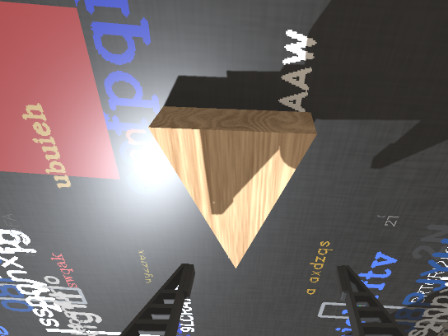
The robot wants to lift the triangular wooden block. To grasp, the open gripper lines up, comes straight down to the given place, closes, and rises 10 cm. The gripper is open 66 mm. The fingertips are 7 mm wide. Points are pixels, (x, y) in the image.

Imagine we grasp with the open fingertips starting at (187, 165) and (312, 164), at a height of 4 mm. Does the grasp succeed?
Yes.
